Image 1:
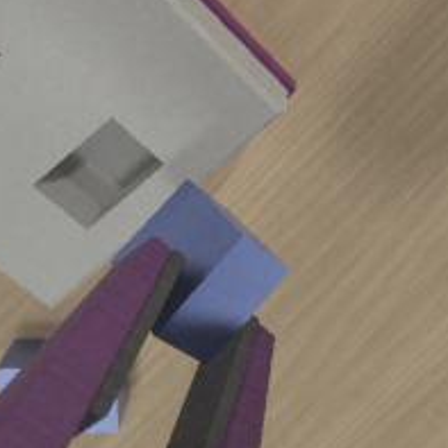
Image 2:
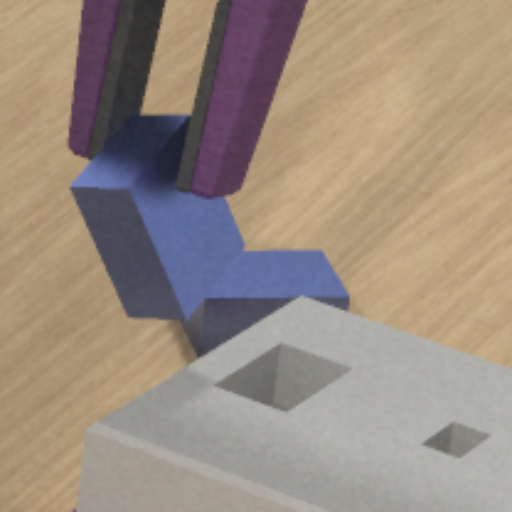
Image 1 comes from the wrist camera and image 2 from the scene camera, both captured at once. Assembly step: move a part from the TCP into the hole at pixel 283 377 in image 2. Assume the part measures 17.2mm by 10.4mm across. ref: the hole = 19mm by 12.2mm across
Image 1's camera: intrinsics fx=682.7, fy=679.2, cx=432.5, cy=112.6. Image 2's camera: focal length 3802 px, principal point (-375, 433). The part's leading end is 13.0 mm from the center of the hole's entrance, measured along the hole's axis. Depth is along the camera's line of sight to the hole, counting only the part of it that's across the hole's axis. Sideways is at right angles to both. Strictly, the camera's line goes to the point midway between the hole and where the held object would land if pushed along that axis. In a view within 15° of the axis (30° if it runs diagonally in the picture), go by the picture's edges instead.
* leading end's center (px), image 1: (172, 234)
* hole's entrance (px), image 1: (99, 174)
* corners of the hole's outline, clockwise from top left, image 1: (32, 185), (112, 116), (164, 164), (87, 230)
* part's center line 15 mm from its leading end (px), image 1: (204, 275)
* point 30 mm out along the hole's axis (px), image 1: (37, 260)
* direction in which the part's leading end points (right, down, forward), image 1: [-0.60, -0.27, 0.75]
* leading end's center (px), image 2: (186, 281)
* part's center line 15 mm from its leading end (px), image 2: (150, 198)
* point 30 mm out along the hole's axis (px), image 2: (308, 187)
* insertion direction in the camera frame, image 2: [-0.04, 0.88, 0.47]
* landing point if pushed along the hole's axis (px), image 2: (177, 362)
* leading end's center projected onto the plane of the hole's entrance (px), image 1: (185, 201)
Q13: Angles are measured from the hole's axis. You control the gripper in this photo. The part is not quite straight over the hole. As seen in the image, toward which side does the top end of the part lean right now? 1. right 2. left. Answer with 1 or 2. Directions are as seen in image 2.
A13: 2
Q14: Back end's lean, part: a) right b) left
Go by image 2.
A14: b
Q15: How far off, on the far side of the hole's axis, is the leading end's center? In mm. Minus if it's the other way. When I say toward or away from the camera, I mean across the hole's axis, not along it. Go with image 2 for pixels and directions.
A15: 0.5
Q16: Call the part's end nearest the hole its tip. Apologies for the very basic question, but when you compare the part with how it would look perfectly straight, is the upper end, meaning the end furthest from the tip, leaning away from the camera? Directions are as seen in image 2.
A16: No
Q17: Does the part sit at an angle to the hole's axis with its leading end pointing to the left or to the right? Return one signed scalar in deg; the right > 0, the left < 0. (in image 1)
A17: -23
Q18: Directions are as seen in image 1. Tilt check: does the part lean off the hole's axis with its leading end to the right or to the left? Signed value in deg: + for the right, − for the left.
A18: -23
